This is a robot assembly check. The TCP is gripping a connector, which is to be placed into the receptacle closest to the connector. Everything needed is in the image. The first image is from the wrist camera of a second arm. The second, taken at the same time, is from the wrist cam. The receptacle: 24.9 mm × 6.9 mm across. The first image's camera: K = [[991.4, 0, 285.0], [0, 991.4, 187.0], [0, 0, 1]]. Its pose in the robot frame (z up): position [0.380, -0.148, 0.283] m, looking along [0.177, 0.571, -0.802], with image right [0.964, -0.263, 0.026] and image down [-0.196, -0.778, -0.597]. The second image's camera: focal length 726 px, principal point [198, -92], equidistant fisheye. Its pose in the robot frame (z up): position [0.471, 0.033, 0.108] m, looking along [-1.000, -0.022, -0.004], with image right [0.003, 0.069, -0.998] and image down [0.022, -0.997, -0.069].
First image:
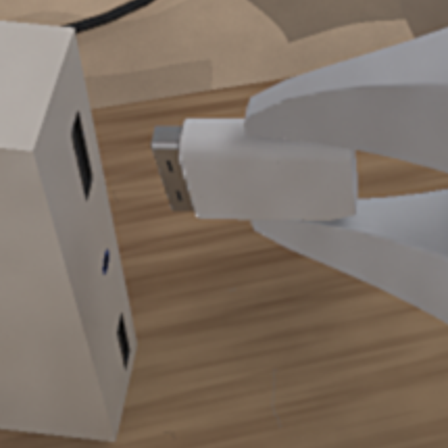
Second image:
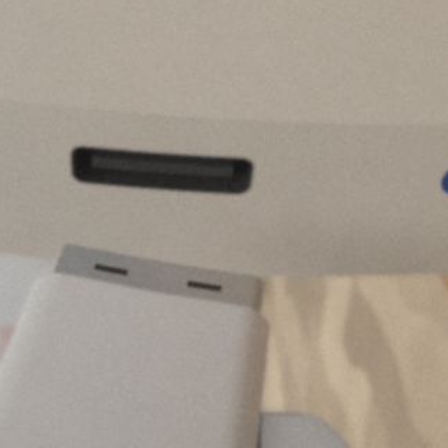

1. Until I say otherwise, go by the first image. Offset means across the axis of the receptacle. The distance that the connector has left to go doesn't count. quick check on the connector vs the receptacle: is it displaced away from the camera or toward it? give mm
away from the camera, 1 mm
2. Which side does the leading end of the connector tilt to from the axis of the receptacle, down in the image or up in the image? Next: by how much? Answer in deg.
Down, 5 degrees
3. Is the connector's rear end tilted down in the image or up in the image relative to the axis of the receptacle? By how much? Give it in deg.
Up, 5 degrees
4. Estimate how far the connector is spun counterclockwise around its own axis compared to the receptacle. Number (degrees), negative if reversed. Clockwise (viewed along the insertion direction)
0
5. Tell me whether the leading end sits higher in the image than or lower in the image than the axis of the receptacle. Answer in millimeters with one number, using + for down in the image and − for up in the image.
1
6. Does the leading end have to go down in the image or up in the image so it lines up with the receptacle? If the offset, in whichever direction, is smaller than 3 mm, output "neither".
neither
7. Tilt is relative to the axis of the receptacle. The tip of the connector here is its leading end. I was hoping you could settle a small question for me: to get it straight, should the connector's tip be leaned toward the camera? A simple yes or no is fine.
Yes
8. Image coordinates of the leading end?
[164, 169]
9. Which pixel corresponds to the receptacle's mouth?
[82, 157]
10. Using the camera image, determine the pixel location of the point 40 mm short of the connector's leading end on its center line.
[344, 171]
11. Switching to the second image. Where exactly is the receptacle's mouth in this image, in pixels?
[161, 171]
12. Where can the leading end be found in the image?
[161, 276]
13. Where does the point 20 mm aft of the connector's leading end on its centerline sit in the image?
[124, 416]
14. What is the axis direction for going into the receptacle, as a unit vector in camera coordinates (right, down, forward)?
[0.02, -0.39, 0.92]
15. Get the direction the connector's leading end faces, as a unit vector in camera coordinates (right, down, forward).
[0.15, -0.36, 0.92]
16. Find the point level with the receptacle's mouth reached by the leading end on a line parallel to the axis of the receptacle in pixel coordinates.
[169, 174]
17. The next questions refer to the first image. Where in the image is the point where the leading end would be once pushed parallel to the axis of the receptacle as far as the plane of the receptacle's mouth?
[82, 161]
